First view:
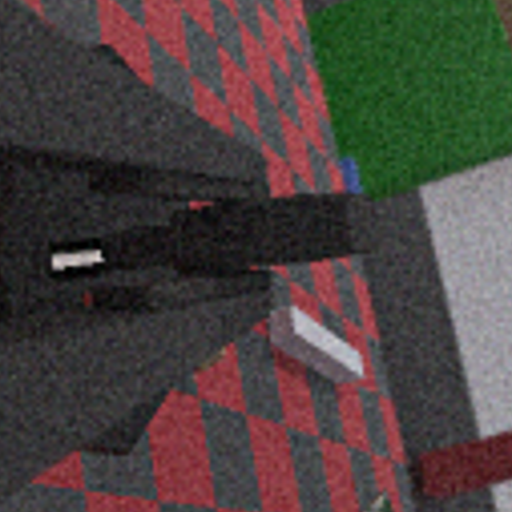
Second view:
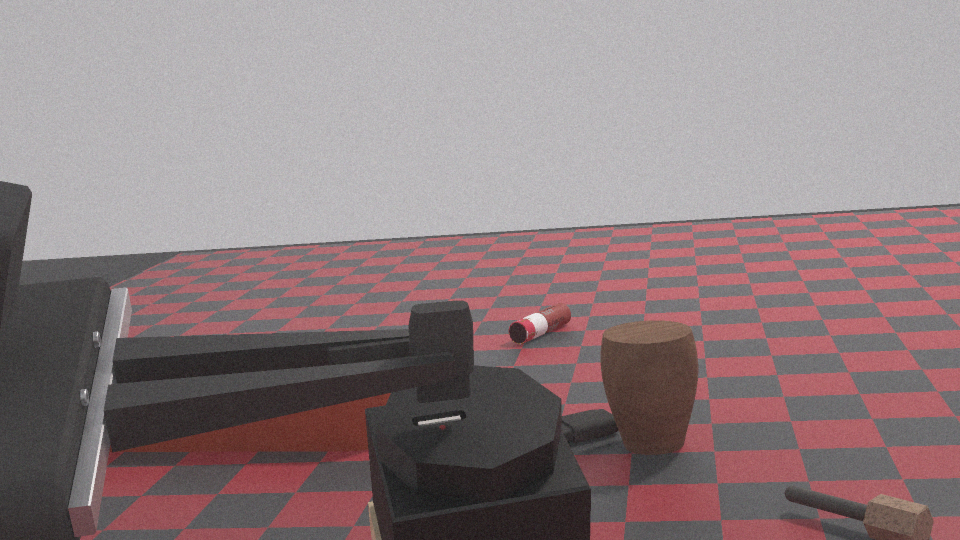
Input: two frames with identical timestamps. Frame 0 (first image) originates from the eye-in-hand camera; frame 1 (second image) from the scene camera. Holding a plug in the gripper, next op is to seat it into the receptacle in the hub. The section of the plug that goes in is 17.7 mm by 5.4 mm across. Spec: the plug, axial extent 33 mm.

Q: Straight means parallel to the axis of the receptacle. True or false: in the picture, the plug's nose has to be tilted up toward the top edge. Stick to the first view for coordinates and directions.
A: True

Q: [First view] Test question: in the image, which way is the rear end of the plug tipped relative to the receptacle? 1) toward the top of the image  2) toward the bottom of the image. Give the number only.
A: 1

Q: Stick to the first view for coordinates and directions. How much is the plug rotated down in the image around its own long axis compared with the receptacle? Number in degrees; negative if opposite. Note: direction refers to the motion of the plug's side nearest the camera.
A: -2.0

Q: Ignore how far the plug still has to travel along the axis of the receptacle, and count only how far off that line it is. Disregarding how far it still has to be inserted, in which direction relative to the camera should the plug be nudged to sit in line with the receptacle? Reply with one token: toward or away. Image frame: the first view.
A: toward

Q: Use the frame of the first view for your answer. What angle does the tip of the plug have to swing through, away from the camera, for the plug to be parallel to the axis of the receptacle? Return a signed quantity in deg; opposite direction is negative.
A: 1.3
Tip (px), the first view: (134, 249)
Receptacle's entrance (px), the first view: (83, 259)
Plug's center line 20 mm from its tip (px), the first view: (271, 233)
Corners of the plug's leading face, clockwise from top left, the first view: (104, 230), (158, 230), (162, 266), (108, 271)
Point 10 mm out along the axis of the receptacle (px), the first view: (146, 258)
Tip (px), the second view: (443, 397)
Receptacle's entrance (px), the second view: (439, 418)
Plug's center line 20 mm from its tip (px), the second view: (441, 342)
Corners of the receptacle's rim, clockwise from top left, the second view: (410, 417), (464, 409), (467, 418), (413, 427)
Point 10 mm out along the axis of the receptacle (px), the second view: (437, 392)
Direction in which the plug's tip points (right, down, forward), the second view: [0.02, 0.93, 0.38]
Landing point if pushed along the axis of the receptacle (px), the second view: (444, 415)
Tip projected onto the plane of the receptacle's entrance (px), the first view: (89, 250)
